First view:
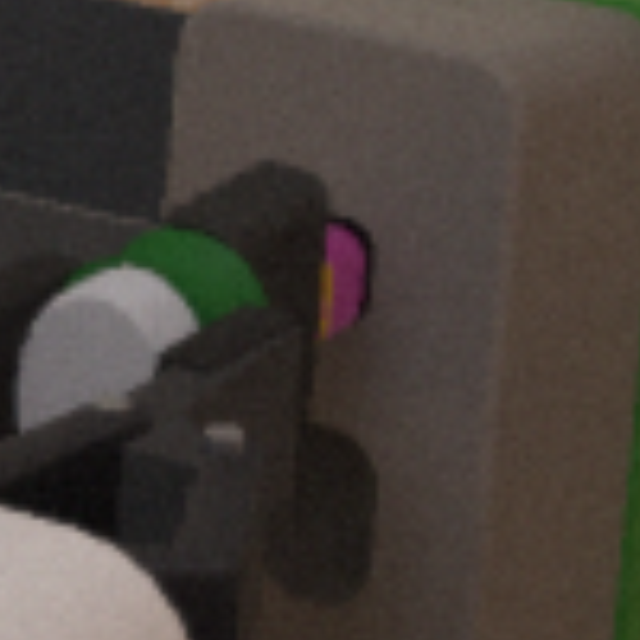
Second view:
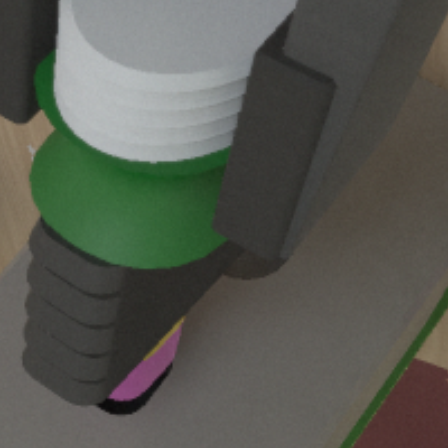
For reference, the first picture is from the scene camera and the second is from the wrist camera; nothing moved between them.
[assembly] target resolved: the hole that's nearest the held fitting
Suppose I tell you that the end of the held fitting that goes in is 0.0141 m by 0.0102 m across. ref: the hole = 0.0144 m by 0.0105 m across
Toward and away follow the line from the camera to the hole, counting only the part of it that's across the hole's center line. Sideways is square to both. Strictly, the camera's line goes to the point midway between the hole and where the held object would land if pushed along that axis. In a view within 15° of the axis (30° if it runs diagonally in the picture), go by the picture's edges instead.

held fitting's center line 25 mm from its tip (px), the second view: (149, 245)
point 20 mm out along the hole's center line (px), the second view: (139, 292)
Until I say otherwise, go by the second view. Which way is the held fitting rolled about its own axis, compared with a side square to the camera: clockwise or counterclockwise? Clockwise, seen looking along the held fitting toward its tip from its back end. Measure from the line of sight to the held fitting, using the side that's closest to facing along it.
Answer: clockwise
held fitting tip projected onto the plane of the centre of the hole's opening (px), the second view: (126, 369)
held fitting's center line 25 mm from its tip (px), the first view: (241, 324)
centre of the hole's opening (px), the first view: (338, 269)
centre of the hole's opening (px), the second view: (126, 370)
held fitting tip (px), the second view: (127, 363)
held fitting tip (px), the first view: (331, 272)
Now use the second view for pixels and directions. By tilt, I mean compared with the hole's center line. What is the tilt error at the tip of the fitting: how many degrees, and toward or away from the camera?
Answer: 6° toward the camera
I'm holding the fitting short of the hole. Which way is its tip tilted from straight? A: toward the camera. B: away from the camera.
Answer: A
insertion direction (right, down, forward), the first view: [0.57, 0.00, 0.82]
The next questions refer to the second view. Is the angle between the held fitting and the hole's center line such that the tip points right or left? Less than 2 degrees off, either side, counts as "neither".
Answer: neither
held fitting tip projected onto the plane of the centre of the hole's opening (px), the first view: (338, 270)
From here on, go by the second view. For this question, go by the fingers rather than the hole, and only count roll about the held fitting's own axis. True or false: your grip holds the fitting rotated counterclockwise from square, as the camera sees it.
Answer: False
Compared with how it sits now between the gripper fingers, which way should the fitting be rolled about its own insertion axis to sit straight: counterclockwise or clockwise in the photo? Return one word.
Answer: counterclockwise
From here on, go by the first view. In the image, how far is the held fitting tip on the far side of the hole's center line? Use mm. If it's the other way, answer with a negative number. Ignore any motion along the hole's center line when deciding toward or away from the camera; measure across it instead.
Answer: 0.0
